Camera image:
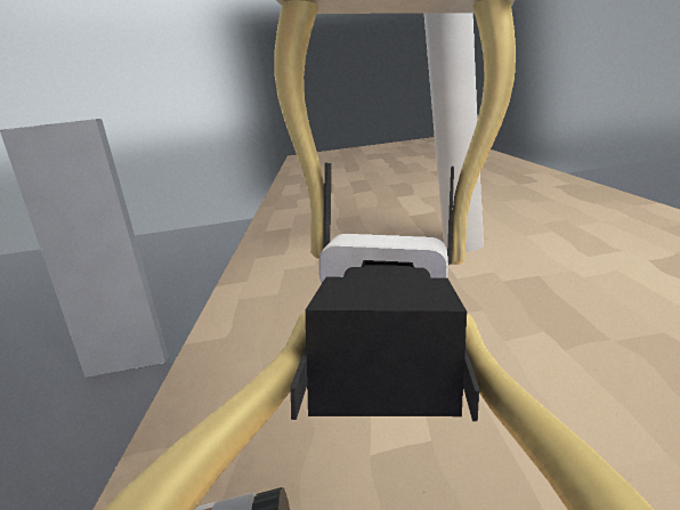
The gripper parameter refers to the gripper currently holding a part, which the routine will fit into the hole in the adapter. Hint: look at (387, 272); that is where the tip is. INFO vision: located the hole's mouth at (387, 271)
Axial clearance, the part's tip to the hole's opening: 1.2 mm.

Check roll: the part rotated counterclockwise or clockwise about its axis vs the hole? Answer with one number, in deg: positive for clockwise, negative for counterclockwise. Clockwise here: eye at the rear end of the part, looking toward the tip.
0
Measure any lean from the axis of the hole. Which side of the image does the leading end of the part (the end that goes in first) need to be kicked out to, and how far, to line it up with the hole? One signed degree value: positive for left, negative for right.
-6°
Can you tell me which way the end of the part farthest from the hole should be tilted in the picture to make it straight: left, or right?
Left
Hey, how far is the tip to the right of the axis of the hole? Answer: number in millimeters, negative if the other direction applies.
0.0
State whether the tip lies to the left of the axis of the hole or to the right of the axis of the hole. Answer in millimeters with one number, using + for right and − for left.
0.0
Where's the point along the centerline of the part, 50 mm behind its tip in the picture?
(386, 341)
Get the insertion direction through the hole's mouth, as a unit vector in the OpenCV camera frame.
[0.09, -0.17, 0.98]
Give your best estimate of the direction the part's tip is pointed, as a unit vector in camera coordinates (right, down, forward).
[-0.01, -0.20, 0.98]
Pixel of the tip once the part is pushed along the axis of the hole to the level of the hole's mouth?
(387, 271)
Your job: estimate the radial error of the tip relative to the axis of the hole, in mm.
0.0 mm
